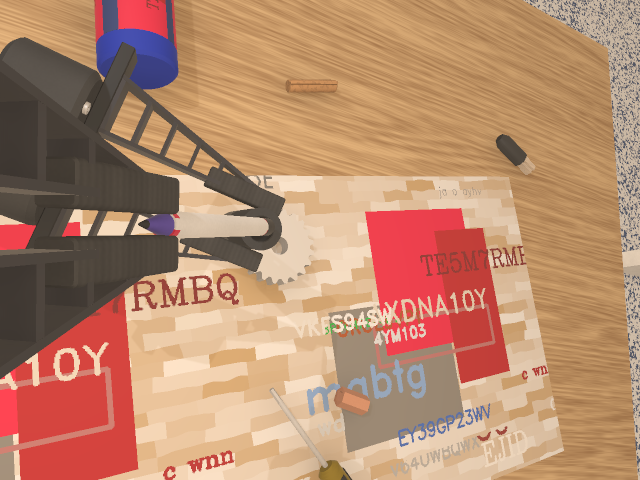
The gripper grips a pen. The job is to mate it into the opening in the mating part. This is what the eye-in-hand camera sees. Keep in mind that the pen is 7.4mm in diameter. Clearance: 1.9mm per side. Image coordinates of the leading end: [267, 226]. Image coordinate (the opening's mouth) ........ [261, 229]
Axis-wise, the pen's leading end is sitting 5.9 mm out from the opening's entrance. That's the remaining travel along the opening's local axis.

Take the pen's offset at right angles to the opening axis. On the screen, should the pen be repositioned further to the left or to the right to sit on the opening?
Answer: It should be repositioned further to the left.
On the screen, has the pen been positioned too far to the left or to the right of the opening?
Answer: It has been positioned too far to the right.
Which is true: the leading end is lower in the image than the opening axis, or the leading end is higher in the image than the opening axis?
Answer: higher
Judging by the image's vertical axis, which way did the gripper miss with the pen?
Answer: Up
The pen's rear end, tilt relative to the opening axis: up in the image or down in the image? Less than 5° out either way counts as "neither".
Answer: neither
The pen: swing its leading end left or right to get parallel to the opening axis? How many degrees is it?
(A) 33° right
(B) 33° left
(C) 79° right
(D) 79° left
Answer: B
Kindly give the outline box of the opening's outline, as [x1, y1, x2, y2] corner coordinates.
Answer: [248, 216, 273, 241]
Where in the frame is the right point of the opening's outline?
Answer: [273, 229]
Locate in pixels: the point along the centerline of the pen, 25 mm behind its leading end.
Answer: [246, 226]
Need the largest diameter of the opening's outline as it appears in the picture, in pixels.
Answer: 25
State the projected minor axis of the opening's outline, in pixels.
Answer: 25
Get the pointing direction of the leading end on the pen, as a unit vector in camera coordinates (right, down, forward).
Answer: [0.21, -0.02, 0.98]
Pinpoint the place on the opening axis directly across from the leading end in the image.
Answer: [264, 229]
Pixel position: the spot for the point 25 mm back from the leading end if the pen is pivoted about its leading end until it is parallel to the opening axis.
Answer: [284, 227]
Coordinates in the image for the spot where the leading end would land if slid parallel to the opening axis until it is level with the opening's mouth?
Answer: [263, 226]
